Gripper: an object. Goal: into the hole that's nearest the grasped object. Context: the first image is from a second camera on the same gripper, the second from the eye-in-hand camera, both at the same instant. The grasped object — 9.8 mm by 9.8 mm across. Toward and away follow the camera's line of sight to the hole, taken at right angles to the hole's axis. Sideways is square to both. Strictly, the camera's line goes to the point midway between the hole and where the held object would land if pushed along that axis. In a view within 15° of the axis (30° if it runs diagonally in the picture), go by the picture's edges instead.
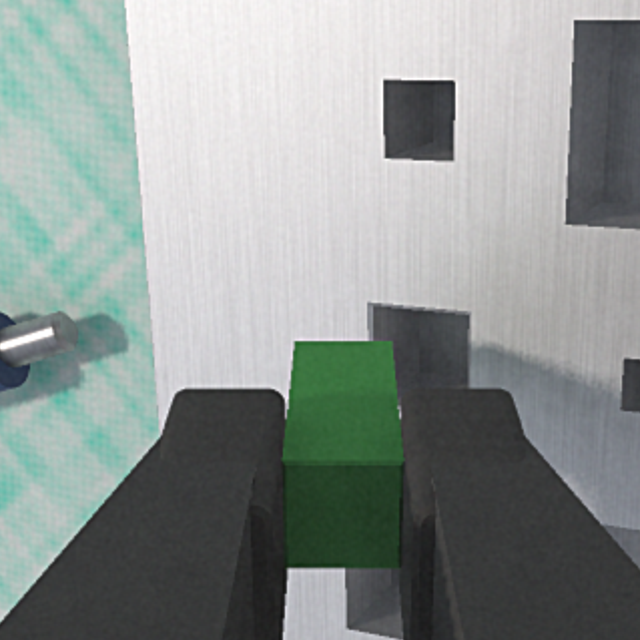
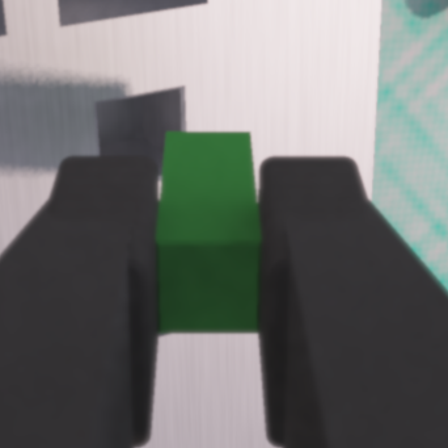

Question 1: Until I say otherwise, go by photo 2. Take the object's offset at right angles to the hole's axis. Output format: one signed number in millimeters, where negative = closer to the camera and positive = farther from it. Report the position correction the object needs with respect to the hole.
-2.6
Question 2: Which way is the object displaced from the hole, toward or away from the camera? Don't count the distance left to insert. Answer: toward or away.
away
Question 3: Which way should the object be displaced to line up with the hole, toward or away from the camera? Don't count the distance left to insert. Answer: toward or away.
toward
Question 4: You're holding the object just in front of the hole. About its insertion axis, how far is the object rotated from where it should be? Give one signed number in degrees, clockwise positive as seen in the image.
+2°
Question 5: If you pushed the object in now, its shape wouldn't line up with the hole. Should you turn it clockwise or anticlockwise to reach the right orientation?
Turn it anticlockwise.
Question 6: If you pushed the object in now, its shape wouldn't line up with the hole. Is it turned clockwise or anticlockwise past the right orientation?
It's turned clockwise past it.
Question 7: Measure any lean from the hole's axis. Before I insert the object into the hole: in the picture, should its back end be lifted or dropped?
Lifted
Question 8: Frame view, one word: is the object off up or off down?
up
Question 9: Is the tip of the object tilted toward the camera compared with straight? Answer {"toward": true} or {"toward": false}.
{"toward": false}
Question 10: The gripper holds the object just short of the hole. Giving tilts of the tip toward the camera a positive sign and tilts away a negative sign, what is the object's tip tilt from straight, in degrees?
-20°
